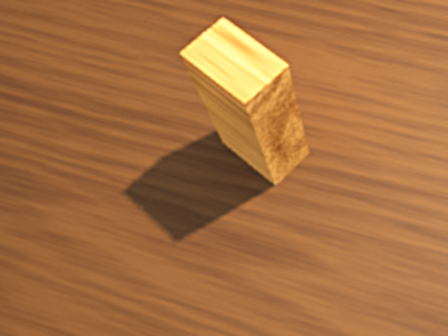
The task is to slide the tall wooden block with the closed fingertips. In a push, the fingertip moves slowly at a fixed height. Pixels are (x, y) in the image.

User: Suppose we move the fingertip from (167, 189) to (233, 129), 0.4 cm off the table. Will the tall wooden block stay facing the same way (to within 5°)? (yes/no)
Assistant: no
